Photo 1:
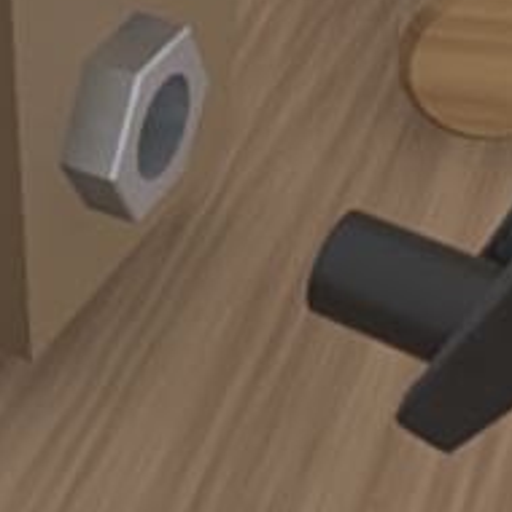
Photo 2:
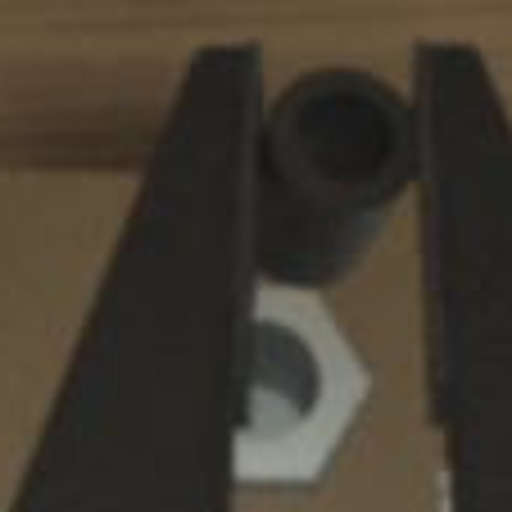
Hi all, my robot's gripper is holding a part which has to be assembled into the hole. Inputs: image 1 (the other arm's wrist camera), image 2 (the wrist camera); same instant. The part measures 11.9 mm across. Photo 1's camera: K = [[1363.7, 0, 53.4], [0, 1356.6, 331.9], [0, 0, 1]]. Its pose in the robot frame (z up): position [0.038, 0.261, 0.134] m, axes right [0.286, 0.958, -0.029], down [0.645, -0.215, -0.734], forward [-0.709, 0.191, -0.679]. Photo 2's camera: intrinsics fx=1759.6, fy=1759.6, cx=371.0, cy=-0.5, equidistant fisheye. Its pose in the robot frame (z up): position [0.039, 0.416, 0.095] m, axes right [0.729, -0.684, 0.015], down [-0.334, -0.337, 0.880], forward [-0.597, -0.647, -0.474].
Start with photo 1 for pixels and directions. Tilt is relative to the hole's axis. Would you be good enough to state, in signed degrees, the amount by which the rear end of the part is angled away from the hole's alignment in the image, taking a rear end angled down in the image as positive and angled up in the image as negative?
+4°
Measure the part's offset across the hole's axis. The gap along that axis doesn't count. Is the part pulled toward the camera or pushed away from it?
pushed
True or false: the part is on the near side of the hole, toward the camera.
False
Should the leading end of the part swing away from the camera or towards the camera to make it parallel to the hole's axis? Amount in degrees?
Towards, 6°
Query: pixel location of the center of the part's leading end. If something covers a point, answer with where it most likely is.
(335, 261)
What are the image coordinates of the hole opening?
(163, 127)
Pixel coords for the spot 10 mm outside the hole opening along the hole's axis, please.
(247, 153)
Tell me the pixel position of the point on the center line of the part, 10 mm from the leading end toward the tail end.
(422, 298)
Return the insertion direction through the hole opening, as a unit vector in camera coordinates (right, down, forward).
[-0.85, -0.34, 0.40]
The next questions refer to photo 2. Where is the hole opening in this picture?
(256, 379)
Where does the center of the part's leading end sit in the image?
(302, 223)
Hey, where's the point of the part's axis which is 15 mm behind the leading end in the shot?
(335, 155)
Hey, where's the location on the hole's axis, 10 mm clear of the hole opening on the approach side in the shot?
(259, 349)
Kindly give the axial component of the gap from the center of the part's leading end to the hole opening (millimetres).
22.2 mm
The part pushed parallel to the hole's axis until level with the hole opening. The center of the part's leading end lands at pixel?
(291, 305)
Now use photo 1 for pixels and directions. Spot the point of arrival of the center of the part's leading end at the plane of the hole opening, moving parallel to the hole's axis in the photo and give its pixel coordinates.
(148, 198)
